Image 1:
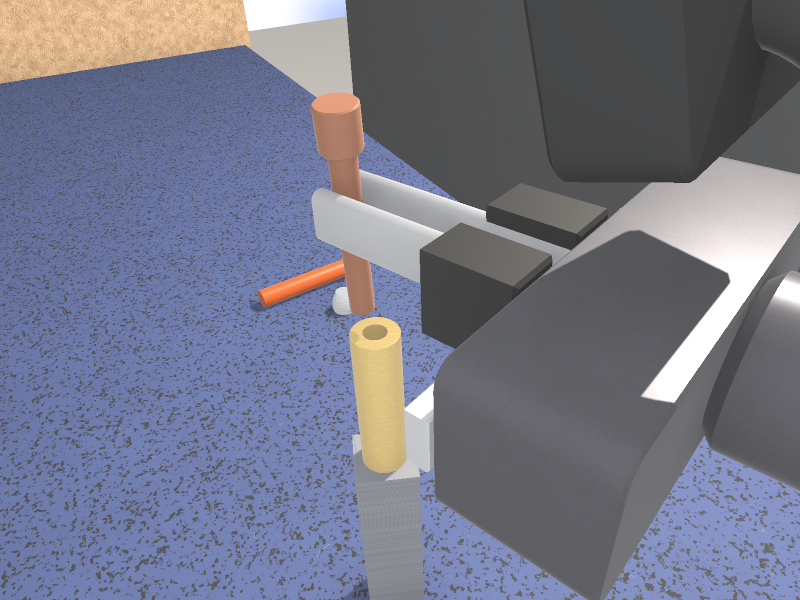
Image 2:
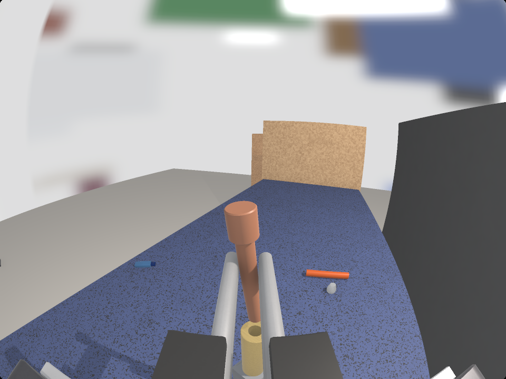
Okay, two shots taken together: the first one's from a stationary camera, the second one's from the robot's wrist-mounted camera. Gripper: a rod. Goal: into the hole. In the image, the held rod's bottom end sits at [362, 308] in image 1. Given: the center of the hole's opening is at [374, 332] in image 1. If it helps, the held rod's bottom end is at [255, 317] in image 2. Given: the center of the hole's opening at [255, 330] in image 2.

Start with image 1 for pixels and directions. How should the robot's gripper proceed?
Swing the rod's upper end 7 degrees farther from the camera, pivoting on its lower end. Shift the rod 3.6 mm right and 3.8 mm closer to the camera. Then push it straight in.
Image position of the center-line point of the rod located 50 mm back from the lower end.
[346, 190]
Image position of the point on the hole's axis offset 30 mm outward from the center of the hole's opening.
[369, 262]
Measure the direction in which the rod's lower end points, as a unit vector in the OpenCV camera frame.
[0.06, 0.73, 0.68]
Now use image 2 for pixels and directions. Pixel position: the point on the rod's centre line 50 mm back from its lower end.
[247, 261]
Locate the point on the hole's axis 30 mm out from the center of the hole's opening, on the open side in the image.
[256, 302]
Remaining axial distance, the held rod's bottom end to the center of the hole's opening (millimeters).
8.4 mm
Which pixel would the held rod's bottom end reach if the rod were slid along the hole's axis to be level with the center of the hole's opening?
[255, 324]
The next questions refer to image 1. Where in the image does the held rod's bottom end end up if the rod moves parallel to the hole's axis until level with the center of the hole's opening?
[364, 326]
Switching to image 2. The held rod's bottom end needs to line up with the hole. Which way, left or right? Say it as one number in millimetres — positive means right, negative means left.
0.3
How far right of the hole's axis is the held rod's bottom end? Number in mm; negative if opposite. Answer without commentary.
-0.3
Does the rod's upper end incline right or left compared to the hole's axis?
Left
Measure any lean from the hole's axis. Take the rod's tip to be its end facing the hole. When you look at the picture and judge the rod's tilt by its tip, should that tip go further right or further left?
The tip should go further left.
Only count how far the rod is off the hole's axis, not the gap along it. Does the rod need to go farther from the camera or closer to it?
Closer to the camera, by 5.2 mm.
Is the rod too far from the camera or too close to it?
Too far from the camera, by 5.2 mm.
